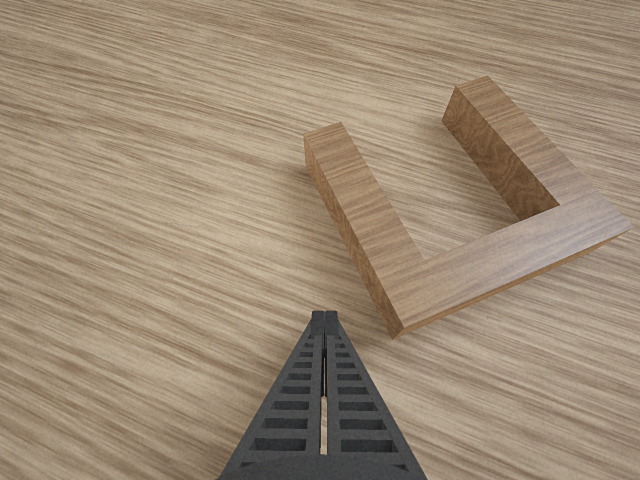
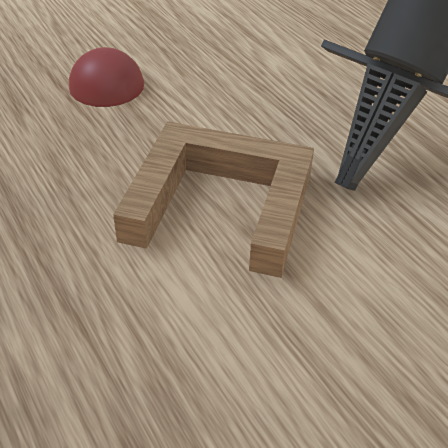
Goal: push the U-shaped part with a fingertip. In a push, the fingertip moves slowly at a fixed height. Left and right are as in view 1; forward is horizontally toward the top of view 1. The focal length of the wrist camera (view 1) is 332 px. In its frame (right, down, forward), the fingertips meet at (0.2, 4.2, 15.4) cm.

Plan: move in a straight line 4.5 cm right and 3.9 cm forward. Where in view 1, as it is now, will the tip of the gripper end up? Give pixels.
(410, 253)

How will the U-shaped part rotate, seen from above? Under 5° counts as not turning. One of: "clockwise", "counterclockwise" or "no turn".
no turn
